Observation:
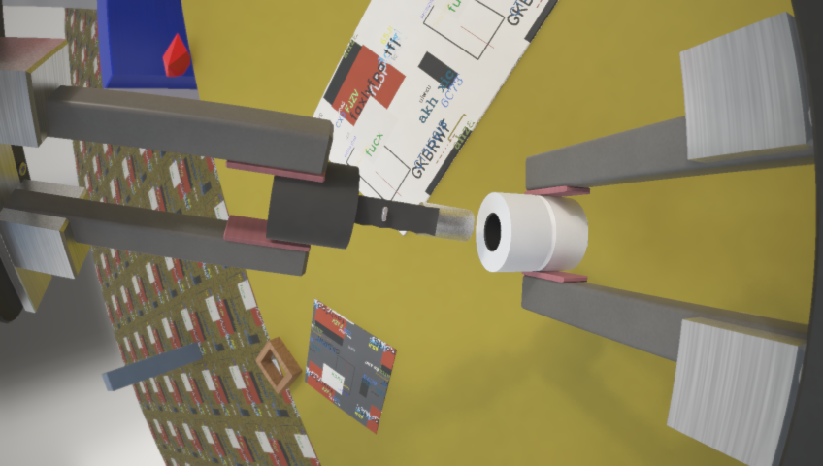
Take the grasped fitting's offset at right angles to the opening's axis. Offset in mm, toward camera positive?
-2 mm
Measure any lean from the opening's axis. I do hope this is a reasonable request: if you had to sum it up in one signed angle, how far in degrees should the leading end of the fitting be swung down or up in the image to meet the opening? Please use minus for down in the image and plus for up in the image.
+7°
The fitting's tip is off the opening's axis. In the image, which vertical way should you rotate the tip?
Up
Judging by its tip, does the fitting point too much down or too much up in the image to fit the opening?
down
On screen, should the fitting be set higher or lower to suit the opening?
lower
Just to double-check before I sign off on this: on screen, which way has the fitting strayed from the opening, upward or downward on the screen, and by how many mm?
Upward, 2 mm
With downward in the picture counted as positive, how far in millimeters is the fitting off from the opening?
-2 mm
